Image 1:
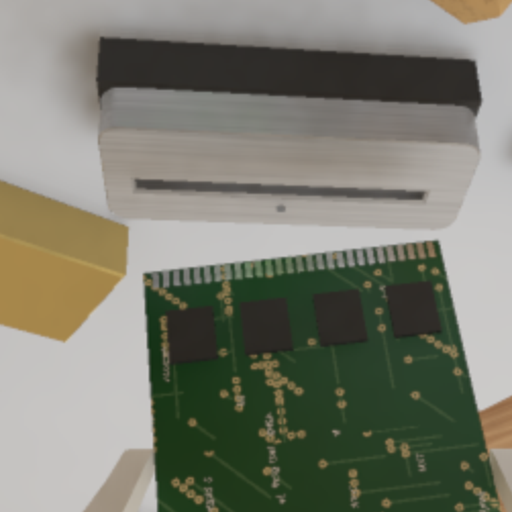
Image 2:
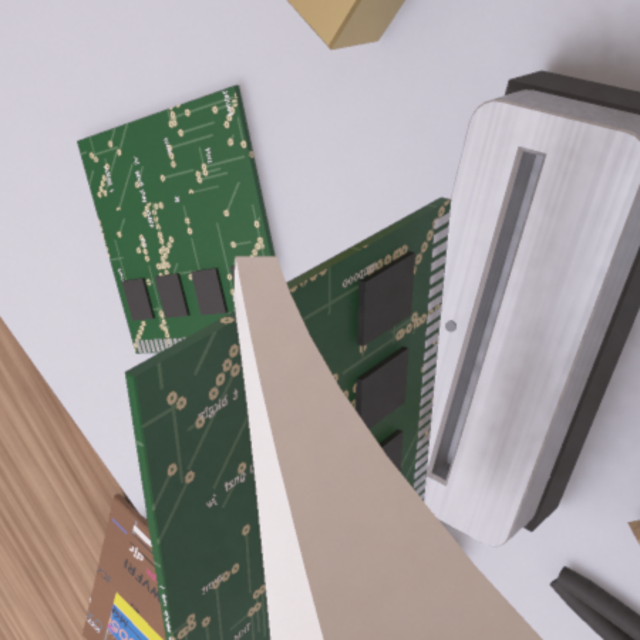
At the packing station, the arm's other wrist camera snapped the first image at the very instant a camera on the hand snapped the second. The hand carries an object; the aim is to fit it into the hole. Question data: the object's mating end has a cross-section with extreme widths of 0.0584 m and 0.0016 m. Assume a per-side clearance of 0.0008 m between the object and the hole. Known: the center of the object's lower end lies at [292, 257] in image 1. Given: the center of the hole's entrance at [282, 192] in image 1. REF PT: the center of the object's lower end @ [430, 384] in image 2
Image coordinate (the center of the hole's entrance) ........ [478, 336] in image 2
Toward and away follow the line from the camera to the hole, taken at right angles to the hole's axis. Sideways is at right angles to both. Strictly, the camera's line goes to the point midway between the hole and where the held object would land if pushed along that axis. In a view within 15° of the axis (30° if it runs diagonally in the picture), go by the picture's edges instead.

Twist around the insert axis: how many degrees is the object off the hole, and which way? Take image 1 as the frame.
7°, counterclockwise
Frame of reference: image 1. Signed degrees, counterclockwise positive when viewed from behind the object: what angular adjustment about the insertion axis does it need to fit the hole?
-7
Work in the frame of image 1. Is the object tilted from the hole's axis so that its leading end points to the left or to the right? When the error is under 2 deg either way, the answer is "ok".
left
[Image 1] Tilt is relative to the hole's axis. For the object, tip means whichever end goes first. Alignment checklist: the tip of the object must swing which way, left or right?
right
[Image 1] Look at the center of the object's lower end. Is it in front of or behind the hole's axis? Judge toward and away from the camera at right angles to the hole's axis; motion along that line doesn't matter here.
in front
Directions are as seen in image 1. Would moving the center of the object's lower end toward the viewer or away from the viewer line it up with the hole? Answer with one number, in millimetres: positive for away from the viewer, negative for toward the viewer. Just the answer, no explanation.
1.9
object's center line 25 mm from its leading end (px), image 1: [308, 369]
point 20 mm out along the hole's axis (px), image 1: [285, 272]
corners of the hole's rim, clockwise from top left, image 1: [134, 181], [426, 193], [422, 202], [135, 191]
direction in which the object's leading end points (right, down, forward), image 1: [-0.13, -0.90, 0.42]
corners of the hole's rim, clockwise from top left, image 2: [521, 151], [541, 157], [444, 482], [429, 474]
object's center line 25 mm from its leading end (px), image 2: [332, 457]
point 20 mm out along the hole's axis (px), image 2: [413, 376]
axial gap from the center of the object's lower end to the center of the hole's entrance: 17.8 mm
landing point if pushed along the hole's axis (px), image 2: [487, 347]
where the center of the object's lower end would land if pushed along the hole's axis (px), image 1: [289, 185]
